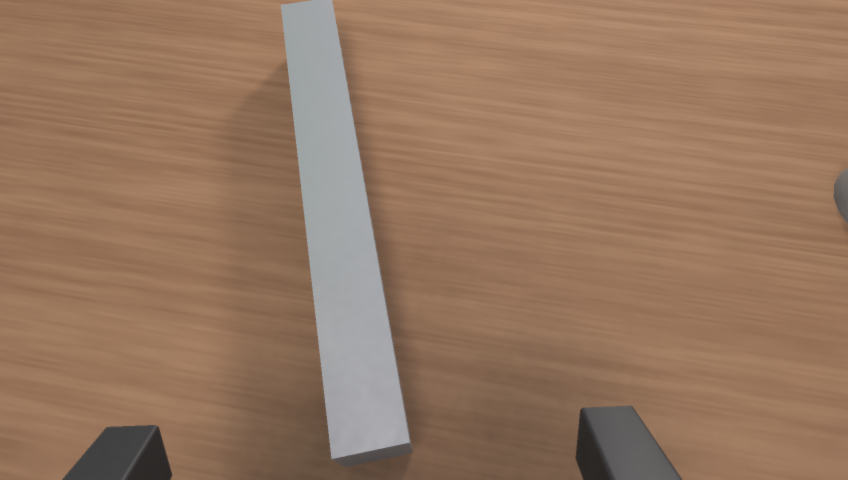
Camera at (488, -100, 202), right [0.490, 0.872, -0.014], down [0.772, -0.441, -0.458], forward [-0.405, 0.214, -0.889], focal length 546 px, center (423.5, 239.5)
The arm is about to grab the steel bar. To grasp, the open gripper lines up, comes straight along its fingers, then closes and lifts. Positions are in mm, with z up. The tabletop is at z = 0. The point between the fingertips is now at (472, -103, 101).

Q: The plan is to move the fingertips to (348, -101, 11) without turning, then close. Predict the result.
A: A finger hits the steel bar on the way in.

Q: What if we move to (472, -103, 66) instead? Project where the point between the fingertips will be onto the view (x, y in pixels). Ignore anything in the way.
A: (386, 462)

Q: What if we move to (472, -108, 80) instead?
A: (358, 469)

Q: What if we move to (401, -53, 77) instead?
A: (424, 132)

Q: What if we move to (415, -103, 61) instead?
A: (294, 273)

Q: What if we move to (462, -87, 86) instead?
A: (422, 367)

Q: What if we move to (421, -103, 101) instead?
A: (263, 221)

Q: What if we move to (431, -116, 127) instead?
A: (166, 222)
